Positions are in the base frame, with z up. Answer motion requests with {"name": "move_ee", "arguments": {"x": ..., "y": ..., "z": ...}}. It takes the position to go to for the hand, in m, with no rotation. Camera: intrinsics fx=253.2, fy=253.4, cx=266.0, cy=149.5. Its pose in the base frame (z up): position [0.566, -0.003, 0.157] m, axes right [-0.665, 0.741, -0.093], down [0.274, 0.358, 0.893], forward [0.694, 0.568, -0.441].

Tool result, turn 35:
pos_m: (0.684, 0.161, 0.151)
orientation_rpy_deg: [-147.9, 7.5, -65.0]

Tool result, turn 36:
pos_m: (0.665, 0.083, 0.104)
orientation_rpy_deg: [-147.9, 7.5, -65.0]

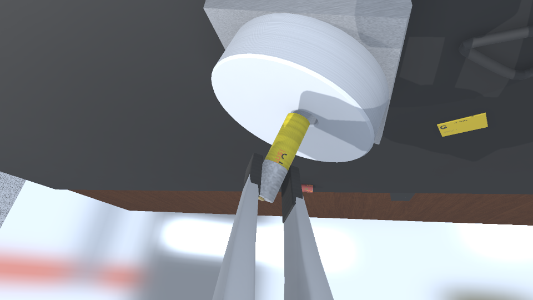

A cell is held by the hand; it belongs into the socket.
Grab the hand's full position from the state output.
(0.665, 0.083, 0.104)
